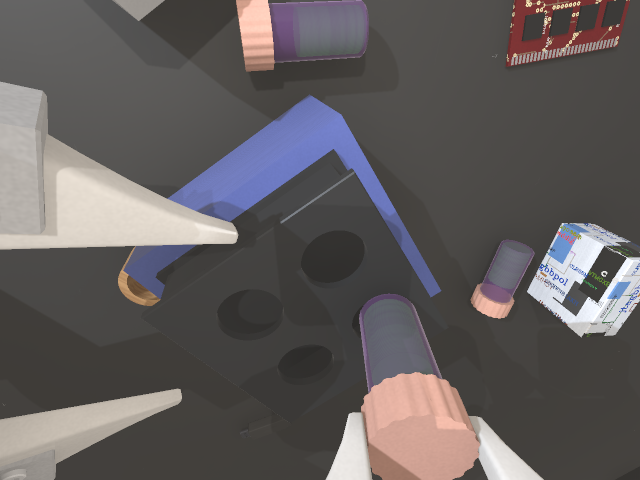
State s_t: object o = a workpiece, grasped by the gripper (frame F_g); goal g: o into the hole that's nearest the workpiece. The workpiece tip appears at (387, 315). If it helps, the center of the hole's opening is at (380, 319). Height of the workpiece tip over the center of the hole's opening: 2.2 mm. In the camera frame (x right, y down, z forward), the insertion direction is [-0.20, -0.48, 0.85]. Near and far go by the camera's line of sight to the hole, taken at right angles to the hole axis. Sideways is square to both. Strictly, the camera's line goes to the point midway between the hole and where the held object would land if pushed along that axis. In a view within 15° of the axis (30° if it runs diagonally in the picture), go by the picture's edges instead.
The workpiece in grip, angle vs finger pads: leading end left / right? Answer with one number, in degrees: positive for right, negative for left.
+1
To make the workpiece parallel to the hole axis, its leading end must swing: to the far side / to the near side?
near side
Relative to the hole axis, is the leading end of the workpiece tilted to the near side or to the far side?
far side
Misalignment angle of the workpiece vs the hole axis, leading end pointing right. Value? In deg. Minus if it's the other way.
+10
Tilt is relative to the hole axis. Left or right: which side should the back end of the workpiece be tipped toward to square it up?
Right
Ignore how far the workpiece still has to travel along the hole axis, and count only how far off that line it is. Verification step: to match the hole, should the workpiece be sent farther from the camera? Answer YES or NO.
YES
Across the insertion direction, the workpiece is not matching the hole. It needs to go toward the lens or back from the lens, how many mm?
Back from the lens, 2 mm.
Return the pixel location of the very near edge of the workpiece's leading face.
(377, 296)
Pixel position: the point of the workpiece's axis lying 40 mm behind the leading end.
(414, 422)
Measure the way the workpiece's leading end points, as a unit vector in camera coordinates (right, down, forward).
[0.03, -0.41, 0.91]
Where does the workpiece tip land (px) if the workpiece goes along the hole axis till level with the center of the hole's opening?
(384, 311)
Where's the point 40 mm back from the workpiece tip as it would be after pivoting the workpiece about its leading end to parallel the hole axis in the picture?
(450, 429)
